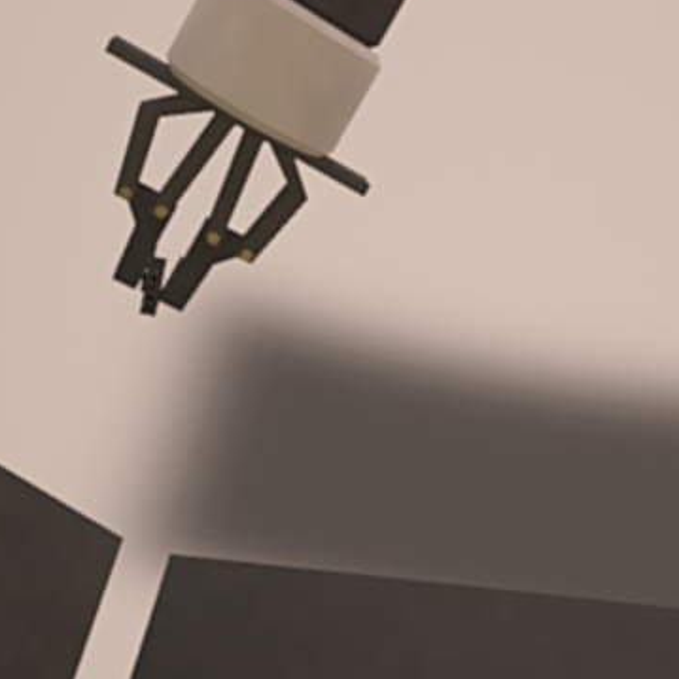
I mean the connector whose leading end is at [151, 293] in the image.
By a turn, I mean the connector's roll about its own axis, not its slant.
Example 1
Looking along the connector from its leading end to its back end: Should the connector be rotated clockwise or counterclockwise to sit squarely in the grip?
Clockwise
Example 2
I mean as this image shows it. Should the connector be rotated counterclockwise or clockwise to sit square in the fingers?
Clockwise
